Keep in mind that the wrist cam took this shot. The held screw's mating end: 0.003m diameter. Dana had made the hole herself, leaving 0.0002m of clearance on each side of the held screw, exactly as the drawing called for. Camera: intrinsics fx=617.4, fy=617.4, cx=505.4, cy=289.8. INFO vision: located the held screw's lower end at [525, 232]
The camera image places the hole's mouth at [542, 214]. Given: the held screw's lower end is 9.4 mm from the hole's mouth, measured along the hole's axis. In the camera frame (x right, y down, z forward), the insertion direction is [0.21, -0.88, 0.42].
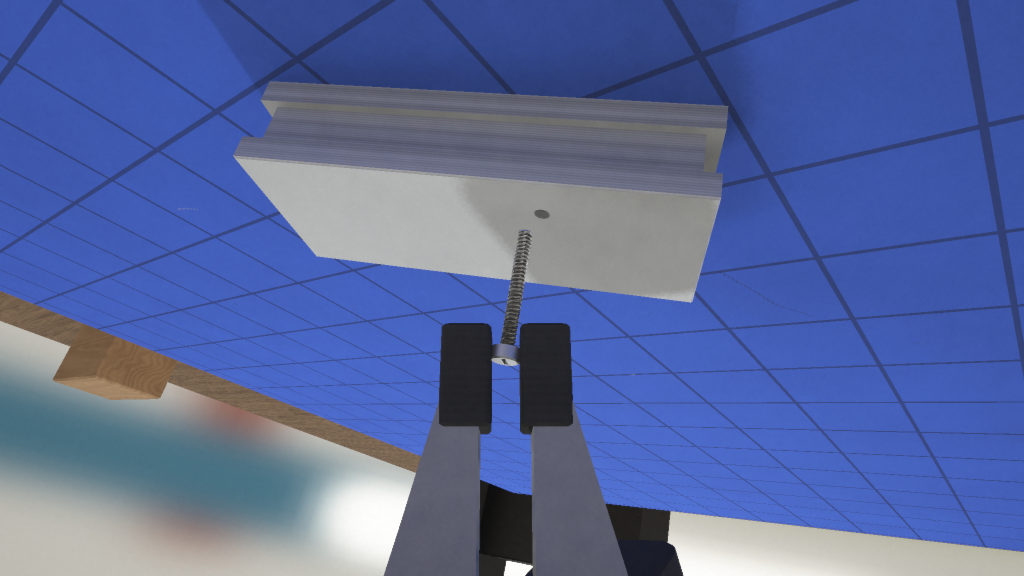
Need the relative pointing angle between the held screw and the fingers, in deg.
9 degrees
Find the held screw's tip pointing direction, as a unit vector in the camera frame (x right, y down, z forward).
[0.15, -0.92, 0.35]
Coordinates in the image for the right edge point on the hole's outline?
[549, 216]
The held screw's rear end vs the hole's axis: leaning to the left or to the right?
Right
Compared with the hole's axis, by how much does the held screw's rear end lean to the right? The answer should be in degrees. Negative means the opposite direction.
3
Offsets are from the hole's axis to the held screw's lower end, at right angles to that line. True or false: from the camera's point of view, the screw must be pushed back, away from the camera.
True
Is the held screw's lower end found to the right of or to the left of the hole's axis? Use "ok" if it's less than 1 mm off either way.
Left
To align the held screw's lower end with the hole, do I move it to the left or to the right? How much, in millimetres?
Right, 2.5 mm
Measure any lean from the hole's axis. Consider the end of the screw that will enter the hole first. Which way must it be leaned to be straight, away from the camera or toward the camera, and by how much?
Away from the camera, 4°
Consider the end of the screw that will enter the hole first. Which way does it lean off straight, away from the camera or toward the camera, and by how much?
Toward the camera, 4°
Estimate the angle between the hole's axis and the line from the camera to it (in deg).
58 degrees
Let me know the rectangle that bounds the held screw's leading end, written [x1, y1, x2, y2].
[518, 229, 532, 235]
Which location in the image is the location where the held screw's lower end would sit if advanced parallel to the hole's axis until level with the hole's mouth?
[534, 194]
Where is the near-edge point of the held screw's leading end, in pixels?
[526, 229]
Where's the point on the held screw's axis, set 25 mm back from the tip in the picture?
[506, 351]
